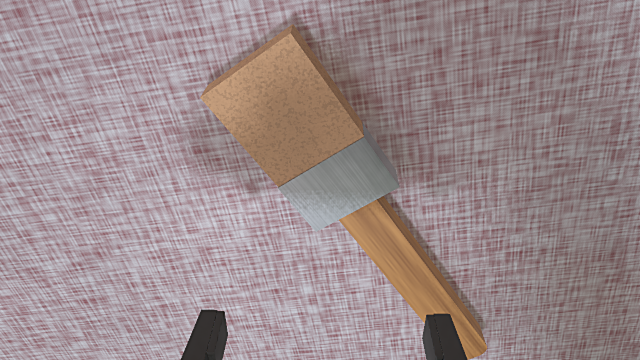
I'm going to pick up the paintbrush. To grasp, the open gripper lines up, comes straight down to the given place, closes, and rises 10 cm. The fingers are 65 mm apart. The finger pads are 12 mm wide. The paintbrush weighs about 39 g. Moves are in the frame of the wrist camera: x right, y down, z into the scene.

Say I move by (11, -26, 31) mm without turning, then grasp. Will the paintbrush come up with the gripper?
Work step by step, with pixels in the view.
Open fingertips: (268, 232) and (433, 234)
Their height above the table: 20 mm
Way in: clear.
Between the pads: nothing. They close 7 mm short of it.
Answer: No

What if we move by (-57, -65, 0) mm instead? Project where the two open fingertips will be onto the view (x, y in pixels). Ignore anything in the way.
(54, 125) and (250, 127)

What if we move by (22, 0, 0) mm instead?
(292, 322) and (490, 325)

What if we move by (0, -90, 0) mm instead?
(226, 51) and (423, 53)
